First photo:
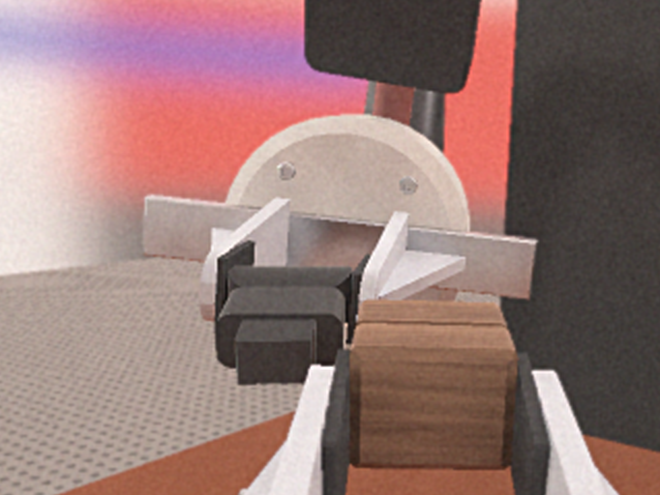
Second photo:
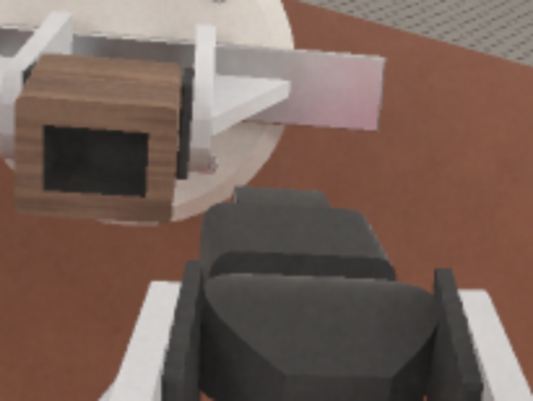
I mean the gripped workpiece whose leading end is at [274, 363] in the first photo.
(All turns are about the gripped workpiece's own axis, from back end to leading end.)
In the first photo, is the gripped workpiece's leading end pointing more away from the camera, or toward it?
toward
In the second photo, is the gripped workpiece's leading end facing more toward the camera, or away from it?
away
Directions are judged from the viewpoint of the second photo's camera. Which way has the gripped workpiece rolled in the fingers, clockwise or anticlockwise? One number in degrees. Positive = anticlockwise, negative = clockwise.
-4
